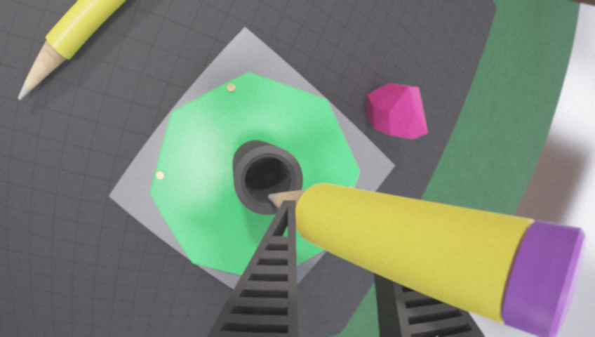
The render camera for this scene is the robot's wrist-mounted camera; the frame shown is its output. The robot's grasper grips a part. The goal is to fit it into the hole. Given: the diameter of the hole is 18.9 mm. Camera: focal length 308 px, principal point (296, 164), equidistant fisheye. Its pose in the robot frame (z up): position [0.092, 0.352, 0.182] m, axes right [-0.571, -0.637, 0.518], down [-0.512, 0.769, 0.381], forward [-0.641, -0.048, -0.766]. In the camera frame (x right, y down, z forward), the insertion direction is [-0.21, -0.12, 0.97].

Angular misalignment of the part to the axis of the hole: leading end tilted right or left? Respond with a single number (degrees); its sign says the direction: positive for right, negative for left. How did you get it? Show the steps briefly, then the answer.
Leading end at (270, 196)
50 mm back along its center line: (356, 225)
If it were straight, that would be at (298, 242)
The difference has a component of 61.3 px right
At about 3.85 px/mm, that's 61.3 / 3.85 = 15.9 mm
Its rear end leans asin(15.9 / 50) = 19° that way, so its leading end points left
Final answer: -19

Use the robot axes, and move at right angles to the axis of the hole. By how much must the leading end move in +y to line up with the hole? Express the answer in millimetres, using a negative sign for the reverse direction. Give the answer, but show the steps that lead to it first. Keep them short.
Move right ≈ -0.3 mm, along [-0.68, -0.65, 0.33]
Move down in the image ≈ -5.9 mm, along [-0.59, 0.76, 0.29]
y: -0.3 × -0.65 + -5.9 × 0.76 = -4.3 mm
Final answer: -4.3

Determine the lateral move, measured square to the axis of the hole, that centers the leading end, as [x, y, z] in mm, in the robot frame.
[3.6, -4.3, -1.8]

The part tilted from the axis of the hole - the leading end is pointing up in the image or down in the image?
down

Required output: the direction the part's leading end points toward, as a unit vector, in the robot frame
[-0.23, 0.24, -0.94]

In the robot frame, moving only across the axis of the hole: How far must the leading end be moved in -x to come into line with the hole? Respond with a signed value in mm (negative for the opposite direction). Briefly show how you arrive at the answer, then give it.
Move right ≈ -0.3 mm, along [-0.68, -0.65, 0.33]
Move down in the image ≈ -5.9 mm, along [-0.59, 0.76, 0.29]
x: -0.3 × -0.68 + -5.9 × -0.59 = 3.7 mm
Final answer: -3.7

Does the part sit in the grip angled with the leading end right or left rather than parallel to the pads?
left

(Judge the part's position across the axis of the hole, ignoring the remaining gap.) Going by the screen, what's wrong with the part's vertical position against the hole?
It's low
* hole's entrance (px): (268, 181)
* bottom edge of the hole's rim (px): (269, 204)
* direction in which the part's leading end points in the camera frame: [-0.51, -0.06, 0.86]
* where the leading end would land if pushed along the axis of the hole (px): (269, 195)
